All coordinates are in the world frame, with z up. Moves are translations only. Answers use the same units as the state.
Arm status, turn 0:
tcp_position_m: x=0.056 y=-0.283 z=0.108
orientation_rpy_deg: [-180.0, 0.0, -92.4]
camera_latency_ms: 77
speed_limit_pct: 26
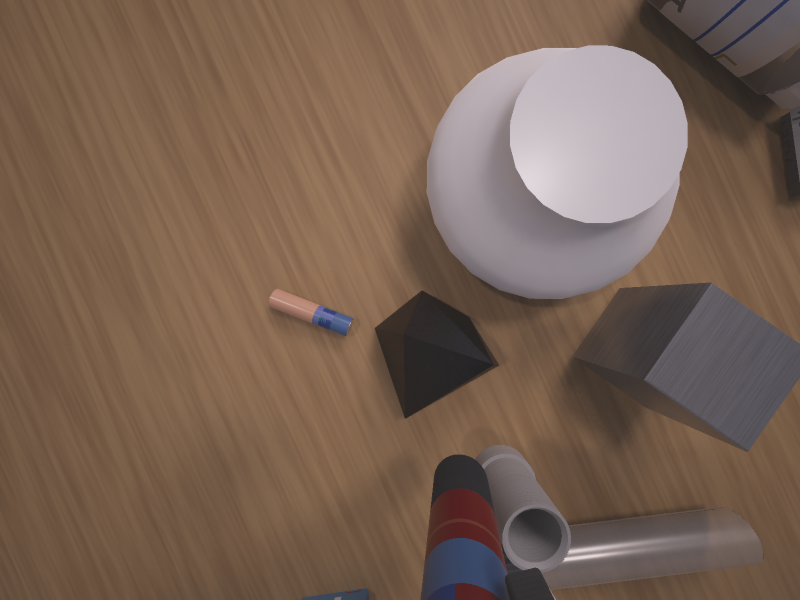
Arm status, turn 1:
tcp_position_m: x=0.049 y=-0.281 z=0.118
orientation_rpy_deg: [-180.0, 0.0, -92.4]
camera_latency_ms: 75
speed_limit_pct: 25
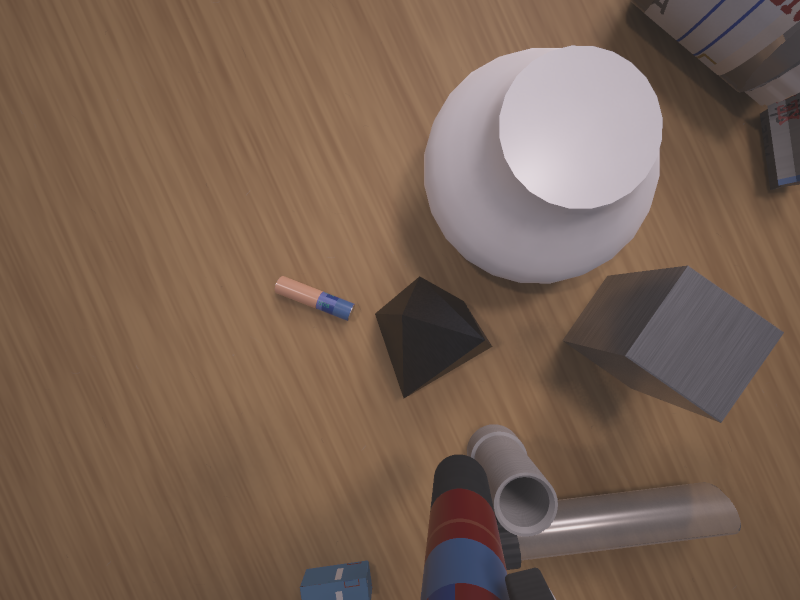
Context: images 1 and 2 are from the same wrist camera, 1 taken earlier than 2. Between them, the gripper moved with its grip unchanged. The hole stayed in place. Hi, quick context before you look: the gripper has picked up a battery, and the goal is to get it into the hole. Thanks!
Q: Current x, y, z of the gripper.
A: x=0.049 y=-0.281 z=0.118
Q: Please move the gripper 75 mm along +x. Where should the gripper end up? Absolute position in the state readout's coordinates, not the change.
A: x=0.124 y=-0.281 z=0.118
